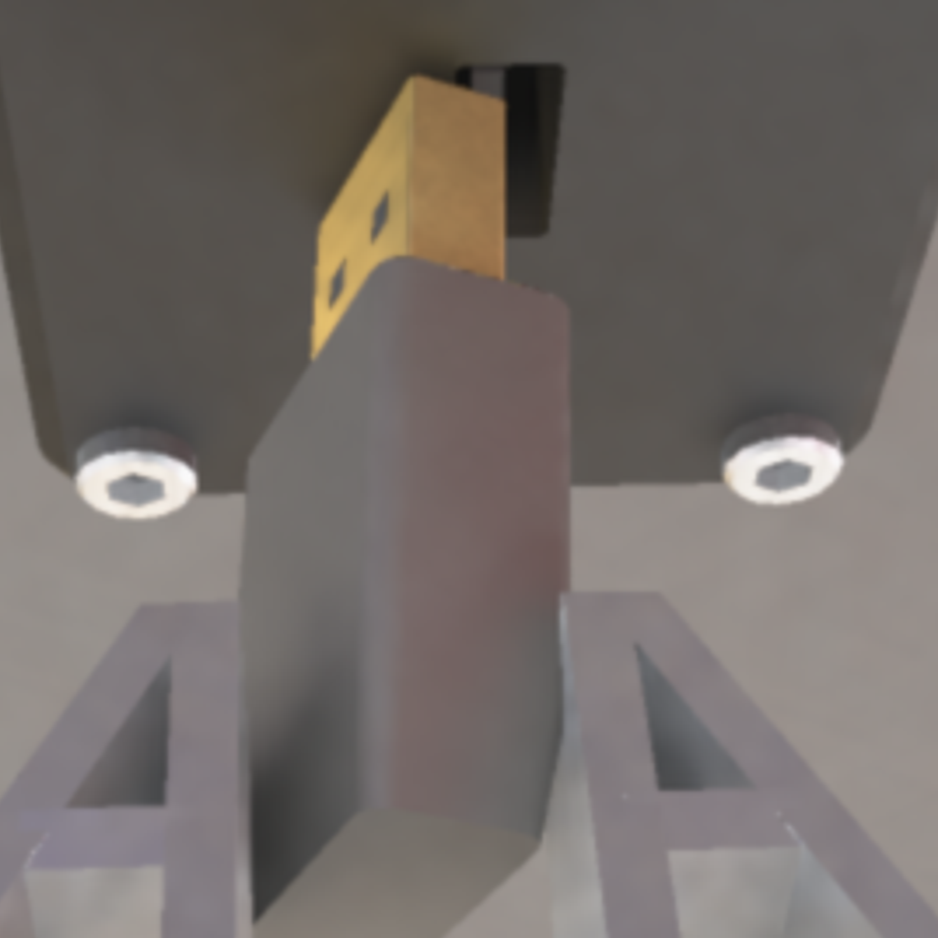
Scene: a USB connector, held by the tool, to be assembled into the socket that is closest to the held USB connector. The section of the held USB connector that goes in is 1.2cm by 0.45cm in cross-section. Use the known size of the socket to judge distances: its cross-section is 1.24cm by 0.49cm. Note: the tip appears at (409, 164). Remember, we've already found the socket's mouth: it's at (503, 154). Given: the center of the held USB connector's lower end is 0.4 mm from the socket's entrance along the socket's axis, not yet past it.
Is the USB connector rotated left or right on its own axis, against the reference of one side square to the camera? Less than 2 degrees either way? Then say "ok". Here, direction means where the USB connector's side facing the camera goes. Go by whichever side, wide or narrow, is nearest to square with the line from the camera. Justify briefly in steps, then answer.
Across its tip, its midline runs from (363, 151) to (455, 177)
Square to the camera, that would run from (360, 162) to (458, 166)
So it's rolled about 20° right
Final answer: Right
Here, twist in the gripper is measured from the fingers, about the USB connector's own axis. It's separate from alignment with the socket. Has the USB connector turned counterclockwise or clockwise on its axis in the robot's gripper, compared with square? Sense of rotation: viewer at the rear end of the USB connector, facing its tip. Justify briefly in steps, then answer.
Across its tip, its midline runs from (363, 151) to (455, 177)
Square in the fingers, that would run from (360, 162) to (458, 166)
So it's rolled about 21° clockwise
Final answer: Clockwise
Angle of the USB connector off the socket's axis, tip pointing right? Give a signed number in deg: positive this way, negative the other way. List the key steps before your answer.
Tip at (409, 164)
30 mm back along its center line: (388, 760)
If it were straight, that would be at (439, 761)
The difference has a component of 50.6 px left
At about 25.59 px/mm, that's 50.6 / 25.59 = 2.0 mm
Its rear end leans asin(2.0 / 30) = 4° that way, so its tip points right
Final answer: 4
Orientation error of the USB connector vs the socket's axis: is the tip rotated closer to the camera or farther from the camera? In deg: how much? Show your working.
If it were straight, the USB connector would be seen about 51° from end-on
It's seen about 50° from end-on
Its rear end leans 51 - 50 = 1° closer to the camera, so its tip points farther from the camera
Final answer: Farther, 1 degree
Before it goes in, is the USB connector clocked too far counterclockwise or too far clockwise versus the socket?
clockwise
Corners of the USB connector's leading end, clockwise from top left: (412, 70), (507, 97), (406, 250), (318, 226)
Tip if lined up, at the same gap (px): (504, 161)
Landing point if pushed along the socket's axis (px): (409, 157)
